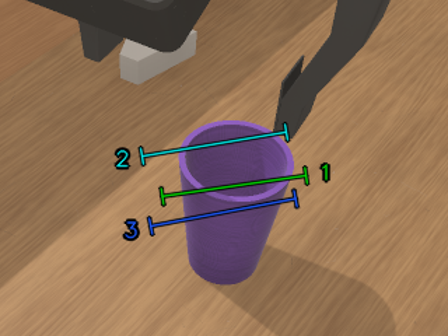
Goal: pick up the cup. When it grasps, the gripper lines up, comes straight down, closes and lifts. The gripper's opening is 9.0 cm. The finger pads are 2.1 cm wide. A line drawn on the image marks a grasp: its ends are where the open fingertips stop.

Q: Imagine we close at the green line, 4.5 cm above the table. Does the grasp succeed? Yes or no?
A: Yes
